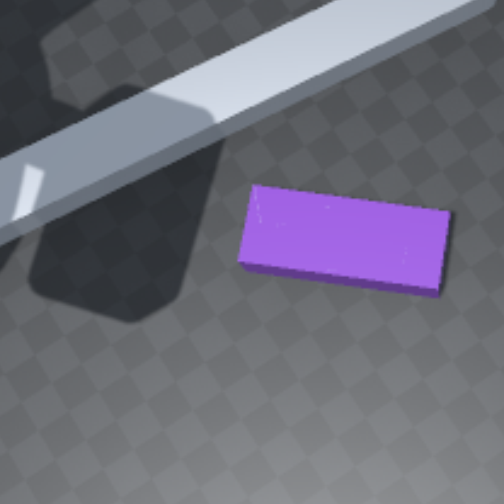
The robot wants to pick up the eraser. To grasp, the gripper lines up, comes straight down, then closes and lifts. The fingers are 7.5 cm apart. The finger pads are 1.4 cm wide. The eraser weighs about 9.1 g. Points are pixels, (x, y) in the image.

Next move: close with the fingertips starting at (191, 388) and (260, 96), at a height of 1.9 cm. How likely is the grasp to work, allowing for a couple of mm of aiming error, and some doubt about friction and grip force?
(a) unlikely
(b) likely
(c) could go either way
a
